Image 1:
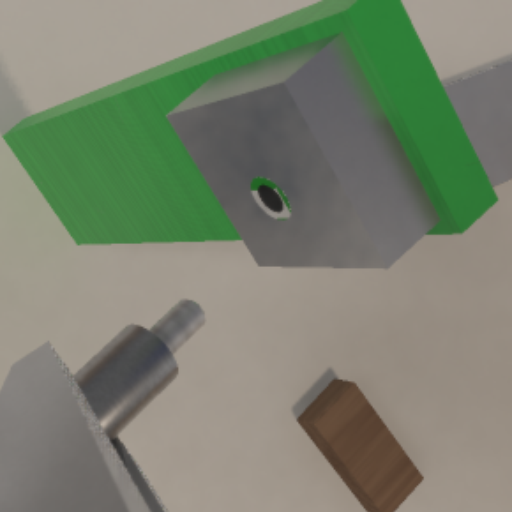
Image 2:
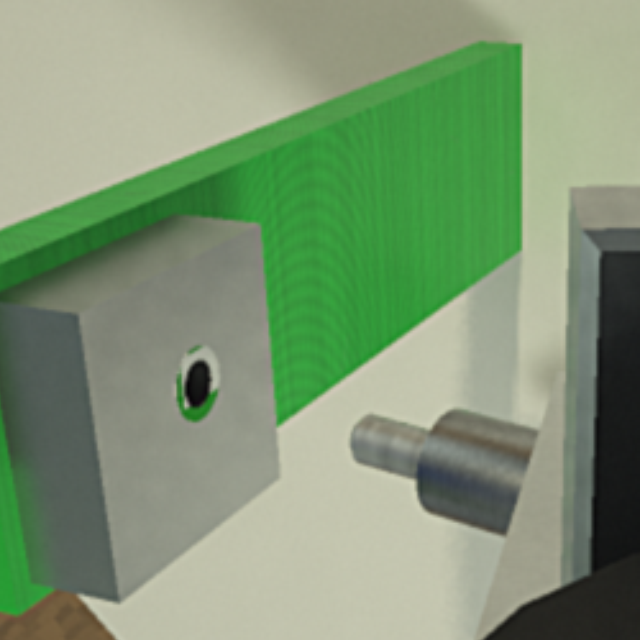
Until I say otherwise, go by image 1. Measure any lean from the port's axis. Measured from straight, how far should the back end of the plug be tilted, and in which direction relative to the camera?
9°, away from the camera
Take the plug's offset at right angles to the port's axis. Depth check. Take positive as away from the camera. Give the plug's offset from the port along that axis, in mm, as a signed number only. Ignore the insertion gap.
-9
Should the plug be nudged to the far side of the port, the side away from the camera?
Yes
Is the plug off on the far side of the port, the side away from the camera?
No
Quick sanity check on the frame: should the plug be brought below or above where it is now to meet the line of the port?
Above
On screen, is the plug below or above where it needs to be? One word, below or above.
below
